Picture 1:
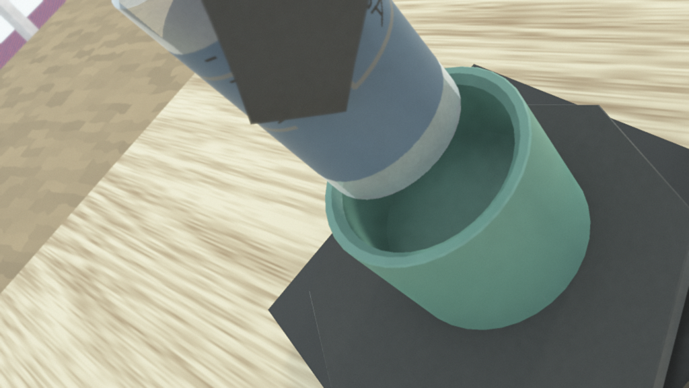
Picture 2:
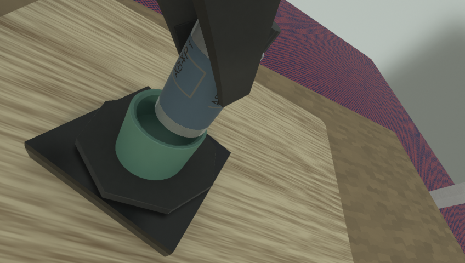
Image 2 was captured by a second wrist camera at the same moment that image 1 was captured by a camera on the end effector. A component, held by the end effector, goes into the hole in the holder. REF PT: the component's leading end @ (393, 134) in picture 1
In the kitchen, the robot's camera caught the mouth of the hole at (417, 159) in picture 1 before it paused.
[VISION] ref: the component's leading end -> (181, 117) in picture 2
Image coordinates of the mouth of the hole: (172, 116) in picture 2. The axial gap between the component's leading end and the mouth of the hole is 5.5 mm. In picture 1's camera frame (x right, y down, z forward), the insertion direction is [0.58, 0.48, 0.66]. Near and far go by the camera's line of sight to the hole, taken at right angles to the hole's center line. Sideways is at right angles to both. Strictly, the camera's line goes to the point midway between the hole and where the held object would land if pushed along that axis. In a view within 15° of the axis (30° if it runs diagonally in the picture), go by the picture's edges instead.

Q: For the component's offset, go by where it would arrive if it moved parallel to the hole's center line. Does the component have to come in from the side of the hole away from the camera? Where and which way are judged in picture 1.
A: Yes

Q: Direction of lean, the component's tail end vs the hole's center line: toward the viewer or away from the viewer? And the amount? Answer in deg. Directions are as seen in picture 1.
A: 0.7° away
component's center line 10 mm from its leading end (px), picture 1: (370, 111)
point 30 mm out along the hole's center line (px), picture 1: (344, 83)
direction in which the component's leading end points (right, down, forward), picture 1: [0.59, 0.48, 0.65]
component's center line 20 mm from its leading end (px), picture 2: (194, 96)
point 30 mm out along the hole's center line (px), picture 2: (190, 84)
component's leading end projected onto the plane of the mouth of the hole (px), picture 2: (178, 122)
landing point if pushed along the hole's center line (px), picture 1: (405, 147)

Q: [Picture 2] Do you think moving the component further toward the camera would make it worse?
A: Yes

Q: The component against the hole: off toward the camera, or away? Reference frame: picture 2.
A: toward the camera
